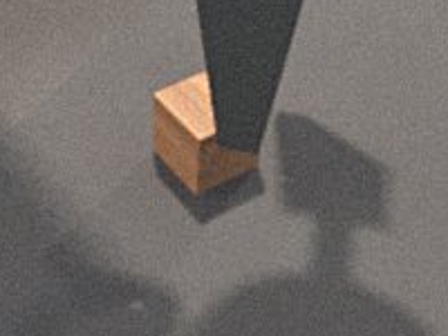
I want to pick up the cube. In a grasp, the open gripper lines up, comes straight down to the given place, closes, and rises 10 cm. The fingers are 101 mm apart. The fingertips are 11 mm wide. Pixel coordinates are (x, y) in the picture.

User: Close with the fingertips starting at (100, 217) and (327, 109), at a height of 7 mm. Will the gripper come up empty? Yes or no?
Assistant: No
